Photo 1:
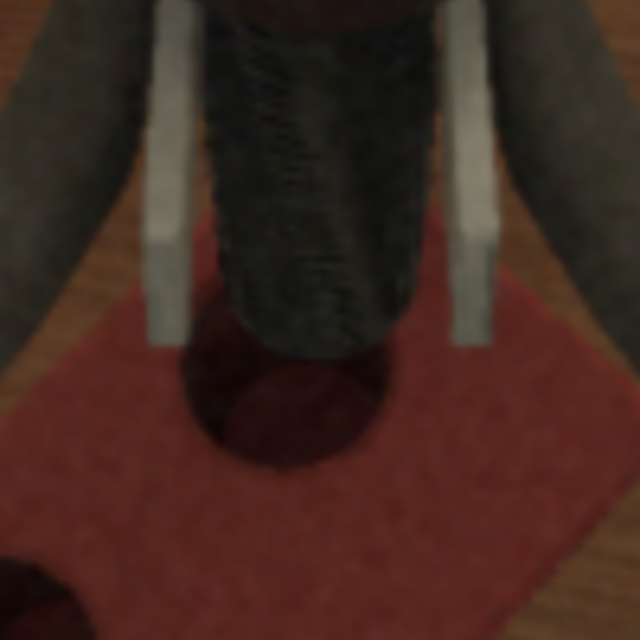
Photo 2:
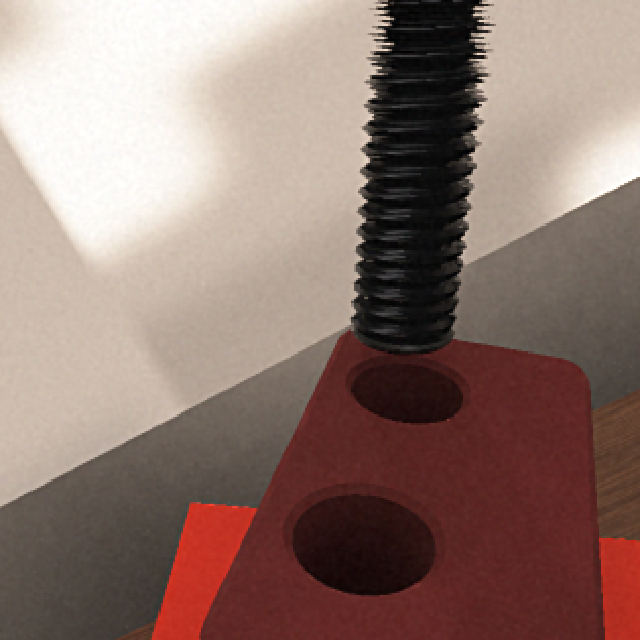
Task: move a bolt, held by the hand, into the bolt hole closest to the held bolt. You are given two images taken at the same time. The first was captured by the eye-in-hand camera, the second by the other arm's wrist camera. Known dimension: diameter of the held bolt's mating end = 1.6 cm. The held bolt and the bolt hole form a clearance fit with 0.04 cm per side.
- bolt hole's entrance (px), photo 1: (283, 364)
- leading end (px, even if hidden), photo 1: (319, 268)
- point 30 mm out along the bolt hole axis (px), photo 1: (266, 300)
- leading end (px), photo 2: (401, 335)
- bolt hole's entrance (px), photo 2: (408, 386)
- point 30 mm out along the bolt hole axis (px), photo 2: (442, 179)
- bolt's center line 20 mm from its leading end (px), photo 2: (414, 198)
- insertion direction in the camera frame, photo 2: [-0.05, 0.76, 0.65]
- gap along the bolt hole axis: 0.0043 m
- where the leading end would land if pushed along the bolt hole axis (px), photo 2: (398, 359)
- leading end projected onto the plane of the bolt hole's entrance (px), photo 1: (321, 278)
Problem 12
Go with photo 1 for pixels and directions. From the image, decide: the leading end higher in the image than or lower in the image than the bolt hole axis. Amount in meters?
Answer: 0.0071 m higher
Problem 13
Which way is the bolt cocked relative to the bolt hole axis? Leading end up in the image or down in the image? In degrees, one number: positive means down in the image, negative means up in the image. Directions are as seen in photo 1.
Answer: +6
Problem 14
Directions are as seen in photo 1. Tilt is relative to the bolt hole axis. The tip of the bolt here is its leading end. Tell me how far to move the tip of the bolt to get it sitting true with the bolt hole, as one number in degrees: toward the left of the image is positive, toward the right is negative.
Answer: -2°
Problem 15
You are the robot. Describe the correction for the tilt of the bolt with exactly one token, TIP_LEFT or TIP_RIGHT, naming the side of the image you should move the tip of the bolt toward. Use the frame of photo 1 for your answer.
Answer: TIP_RIGHT
